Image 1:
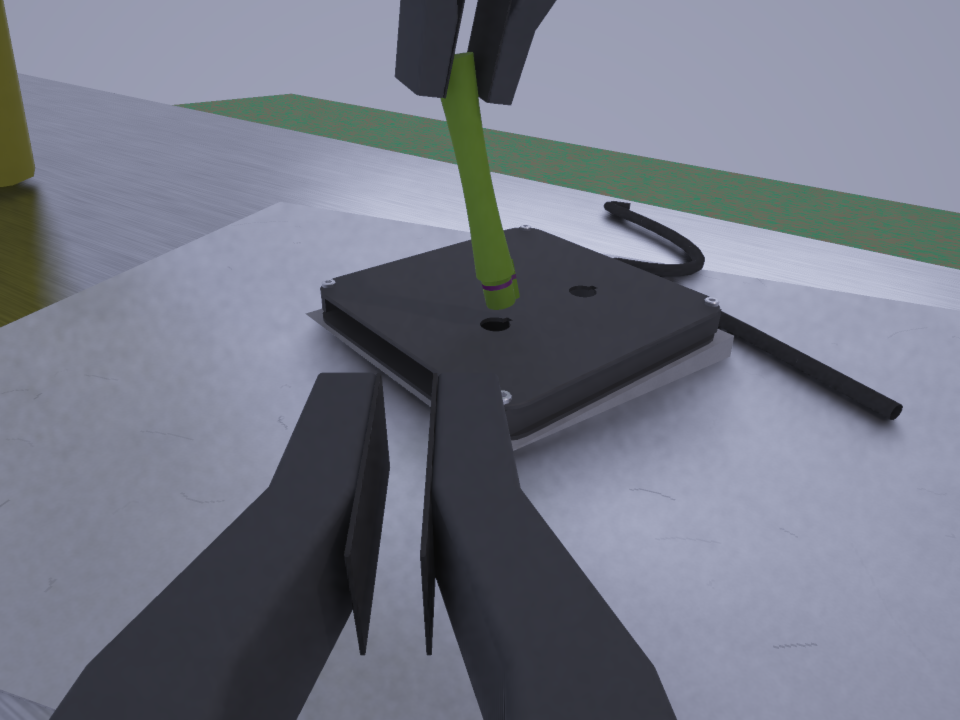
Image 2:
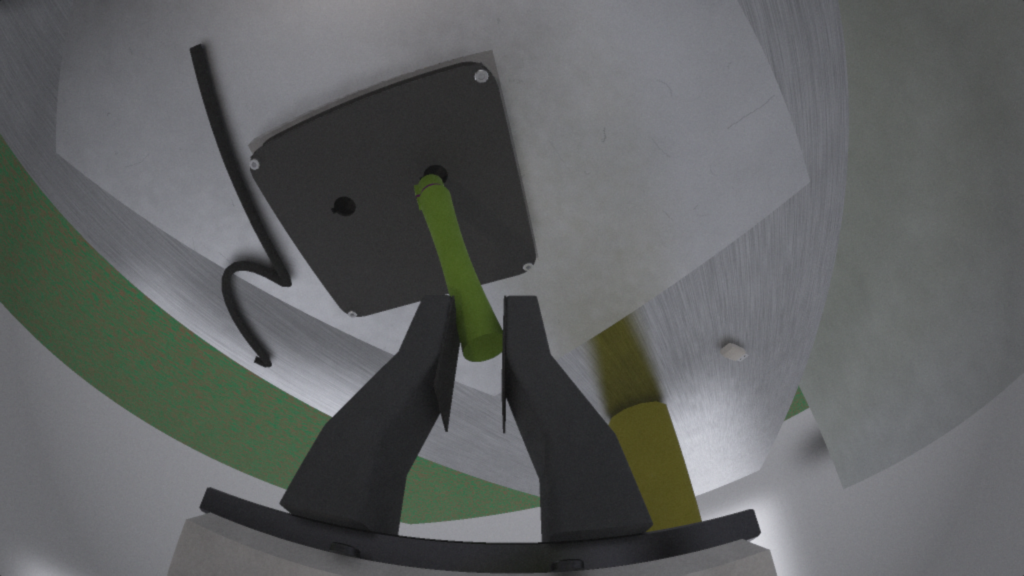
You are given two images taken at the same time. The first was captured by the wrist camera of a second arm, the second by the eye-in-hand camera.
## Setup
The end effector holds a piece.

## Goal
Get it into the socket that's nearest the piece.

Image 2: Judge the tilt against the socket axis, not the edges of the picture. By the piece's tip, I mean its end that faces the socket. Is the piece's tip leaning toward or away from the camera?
It's leaning toward the camera.
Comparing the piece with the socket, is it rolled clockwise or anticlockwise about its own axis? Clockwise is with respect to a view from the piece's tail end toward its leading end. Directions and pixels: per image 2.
clockwise
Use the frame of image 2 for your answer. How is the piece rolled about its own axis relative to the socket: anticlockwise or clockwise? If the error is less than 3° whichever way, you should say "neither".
clockwise
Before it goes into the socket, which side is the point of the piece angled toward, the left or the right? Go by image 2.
It's angled toward the left.
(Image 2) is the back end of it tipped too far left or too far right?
right
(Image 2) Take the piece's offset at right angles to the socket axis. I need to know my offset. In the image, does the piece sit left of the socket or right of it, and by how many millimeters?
Left of it, 2.1 mm
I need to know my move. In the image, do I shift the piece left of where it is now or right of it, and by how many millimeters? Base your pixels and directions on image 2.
Right of it, 2.1 mm
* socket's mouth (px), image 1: (495, 324)
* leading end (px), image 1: (501, 303)
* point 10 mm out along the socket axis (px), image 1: (496, 298)
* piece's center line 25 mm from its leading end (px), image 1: (487, 235)
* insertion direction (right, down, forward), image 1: [-0.01, 0.86, 0.50]
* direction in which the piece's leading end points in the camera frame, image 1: [0.20, 0.86, 0.47]
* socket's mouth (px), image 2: (435, 175)
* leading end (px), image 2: (430, 184)
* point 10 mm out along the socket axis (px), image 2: (435, 186)
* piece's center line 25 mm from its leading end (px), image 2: (441, 220)
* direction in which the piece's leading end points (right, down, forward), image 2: [-0.33, -0.74, 0.59]
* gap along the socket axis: 7.6 mm
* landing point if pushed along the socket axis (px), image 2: (430, 176)
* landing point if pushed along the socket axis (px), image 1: (500, 322)
